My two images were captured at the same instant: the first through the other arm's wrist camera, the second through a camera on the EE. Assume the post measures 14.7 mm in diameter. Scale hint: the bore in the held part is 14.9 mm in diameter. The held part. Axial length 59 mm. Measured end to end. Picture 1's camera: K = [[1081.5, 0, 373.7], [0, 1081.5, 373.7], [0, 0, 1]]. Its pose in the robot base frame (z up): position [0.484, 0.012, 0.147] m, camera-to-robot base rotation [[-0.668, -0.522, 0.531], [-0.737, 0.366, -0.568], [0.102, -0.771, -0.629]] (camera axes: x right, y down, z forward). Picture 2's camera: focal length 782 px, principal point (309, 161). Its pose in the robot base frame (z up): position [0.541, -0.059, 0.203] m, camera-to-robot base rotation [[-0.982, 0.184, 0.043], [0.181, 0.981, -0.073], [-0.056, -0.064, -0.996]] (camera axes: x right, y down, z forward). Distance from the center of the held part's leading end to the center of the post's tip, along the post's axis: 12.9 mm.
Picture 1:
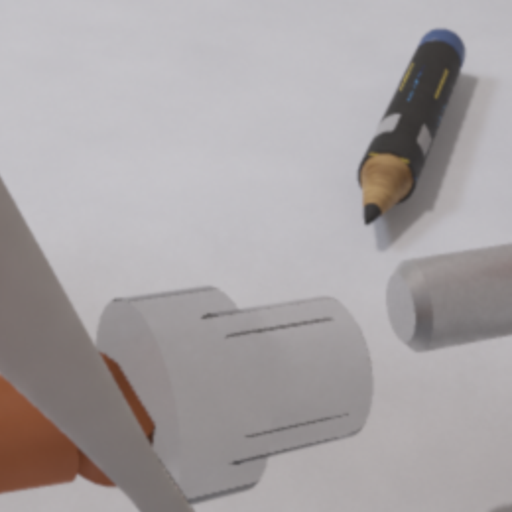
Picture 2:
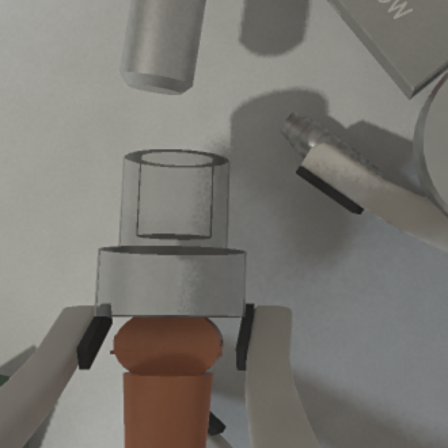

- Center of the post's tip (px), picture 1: (400, 308)
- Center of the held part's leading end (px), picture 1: (334, 367)
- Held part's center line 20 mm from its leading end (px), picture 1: (212, 391)
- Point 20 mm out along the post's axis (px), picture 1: (277, 329)
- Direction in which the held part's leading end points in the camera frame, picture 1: [0.83, -0.17, 0.53]
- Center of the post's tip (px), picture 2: (154, 89)
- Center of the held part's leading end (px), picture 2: (177, 159)
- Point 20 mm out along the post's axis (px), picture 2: (139, 189)
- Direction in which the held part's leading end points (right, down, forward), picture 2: [0.01, -0.98, 0.18]
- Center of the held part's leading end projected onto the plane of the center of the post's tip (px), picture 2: (186, 96)
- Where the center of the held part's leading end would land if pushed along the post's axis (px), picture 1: (411, 352)

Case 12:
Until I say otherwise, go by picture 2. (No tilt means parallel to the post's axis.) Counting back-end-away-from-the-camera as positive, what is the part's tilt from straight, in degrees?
-9 degrees

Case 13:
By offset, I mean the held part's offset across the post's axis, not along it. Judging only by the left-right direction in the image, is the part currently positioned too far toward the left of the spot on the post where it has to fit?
No

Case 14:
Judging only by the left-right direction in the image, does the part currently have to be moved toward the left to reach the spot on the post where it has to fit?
Yes

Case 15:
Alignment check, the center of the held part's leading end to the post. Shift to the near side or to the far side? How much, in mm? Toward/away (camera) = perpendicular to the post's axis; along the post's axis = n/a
2.8 mm to the near side

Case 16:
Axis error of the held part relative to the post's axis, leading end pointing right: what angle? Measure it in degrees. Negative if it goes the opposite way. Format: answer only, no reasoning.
-6

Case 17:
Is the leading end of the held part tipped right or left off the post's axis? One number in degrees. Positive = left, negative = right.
+6

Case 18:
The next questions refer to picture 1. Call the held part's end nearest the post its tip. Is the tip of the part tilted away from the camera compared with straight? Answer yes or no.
yes

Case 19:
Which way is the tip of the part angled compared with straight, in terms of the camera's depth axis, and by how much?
Away from the camera, 11°
